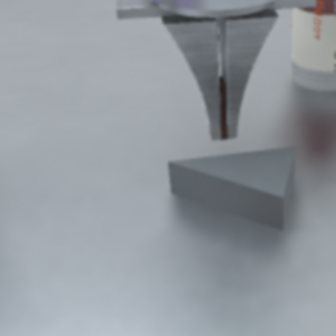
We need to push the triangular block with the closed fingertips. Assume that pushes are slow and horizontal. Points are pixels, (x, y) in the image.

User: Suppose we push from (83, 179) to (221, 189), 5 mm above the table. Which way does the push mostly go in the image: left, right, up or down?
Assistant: right

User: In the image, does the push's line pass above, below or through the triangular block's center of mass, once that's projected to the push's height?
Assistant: Through it

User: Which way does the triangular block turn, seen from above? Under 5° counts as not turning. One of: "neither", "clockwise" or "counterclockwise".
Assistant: neither
